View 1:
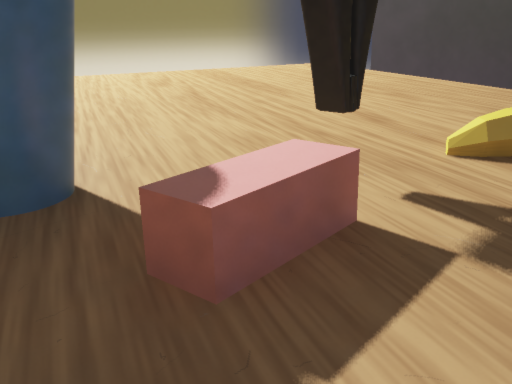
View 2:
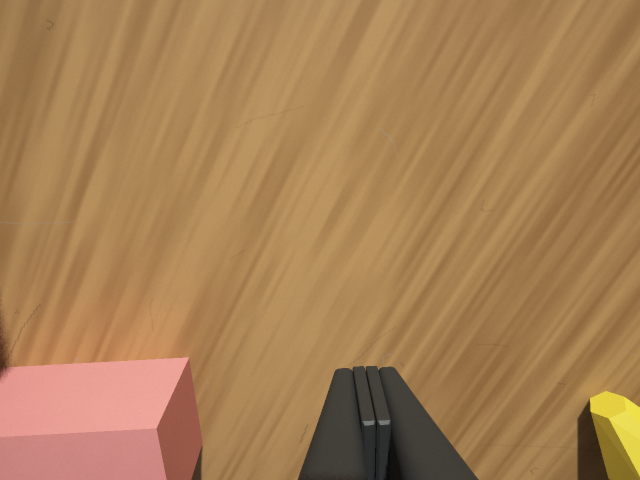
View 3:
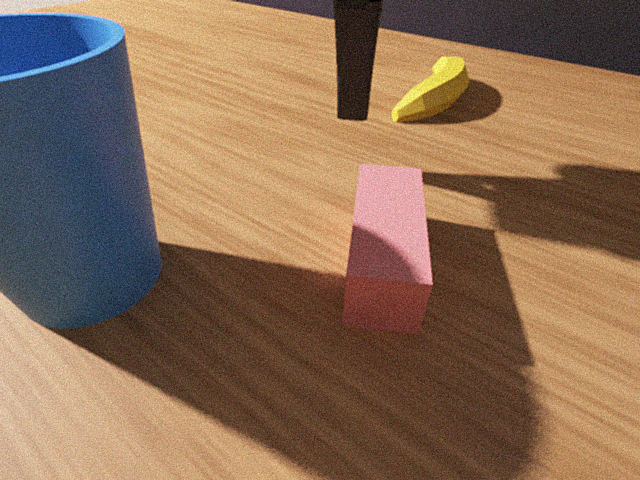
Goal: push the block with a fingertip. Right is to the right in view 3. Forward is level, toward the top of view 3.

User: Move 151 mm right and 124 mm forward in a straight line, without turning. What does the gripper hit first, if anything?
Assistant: Nothing
